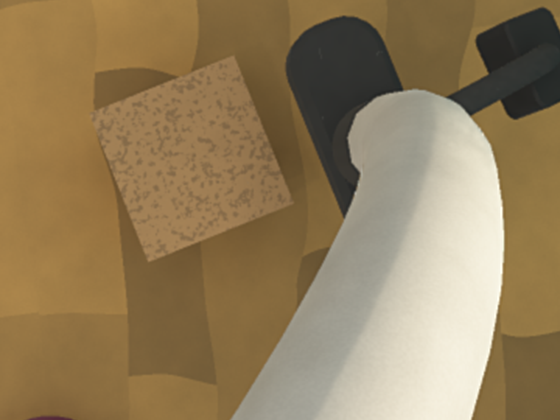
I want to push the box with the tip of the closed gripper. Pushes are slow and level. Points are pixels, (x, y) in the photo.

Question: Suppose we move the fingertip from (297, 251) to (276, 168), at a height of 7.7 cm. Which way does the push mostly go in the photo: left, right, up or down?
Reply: up

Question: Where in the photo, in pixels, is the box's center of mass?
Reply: (189, 161)

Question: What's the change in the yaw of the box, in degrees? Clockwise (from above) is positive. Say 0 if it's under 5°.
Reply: -21
